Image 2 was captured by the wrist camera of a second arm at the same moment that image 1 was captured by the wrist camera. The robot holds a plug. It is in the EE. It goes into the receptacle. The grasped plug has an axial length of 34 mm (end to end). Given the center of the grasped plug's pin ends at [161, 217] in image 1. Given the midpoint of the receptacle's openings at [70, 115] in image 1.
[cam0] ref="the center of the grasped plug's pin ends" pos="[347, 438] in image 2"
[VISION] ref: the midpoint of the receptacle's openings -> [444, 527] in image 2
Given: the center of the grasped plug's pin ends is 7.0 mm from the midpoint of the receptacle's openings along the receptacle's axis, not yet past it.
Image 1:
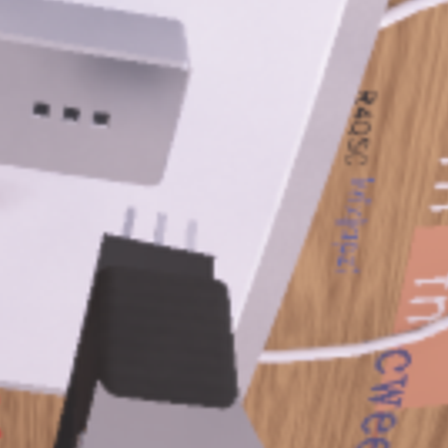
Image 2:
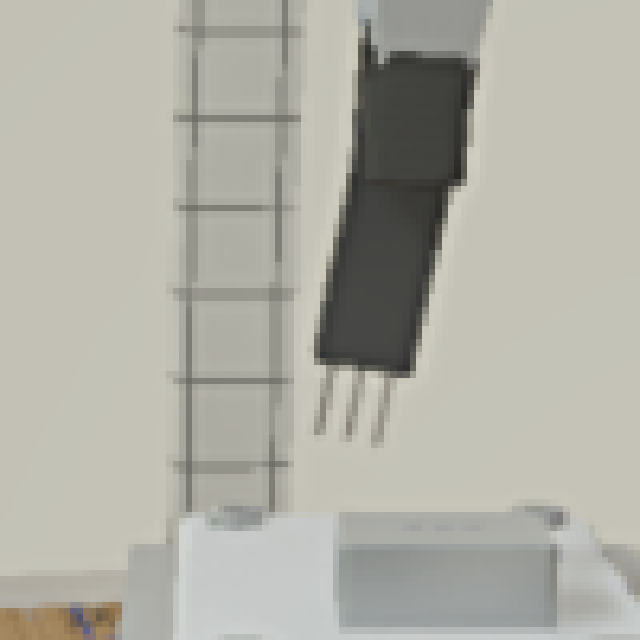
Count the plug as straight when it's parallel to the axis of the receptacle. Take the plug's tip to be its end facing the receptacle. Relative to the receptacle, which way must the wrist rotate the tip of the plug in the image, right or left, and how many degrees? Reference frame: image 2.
Right, 10 degrees
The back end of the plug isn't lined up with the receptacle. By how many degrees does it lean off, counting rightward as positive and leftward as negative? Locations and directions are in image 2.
+10°
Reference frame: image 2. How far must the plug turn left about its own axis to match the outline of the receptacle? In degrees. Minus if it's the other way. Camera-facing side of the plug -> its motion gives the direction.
+1
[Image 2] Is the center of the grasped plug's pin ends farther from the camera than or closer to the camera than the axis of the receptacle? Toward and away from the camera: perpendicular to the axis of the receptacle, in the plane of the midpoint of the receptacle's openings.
farther
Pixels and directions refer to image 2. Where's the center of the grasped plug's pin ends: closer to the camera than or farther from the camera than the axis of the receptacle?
farther
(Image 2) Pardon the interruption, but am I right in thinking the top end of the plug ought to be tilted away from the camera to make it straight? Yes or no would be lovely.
Yes
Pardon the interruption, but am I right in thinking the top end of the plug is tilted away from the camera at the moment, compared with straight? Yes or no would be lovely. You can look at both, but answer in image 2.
No
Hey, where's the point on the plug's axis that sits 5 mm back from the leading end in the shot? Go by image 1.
[156, 250]
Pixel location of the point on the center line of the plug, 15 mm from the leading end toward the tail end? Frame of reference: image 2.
[381, 269]
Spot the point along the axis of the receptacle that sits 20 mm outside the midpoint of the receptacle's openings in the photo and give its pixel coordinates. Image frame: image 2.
[452, 293]
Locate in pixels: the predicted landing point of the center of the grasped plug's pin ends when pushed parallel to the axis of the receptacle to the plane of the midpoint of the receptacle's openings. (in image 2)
[345, 517]
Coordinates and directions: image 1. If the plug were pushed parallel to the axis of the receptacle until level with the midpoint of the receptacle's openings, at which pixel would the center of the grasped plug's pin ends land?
[156, 166]
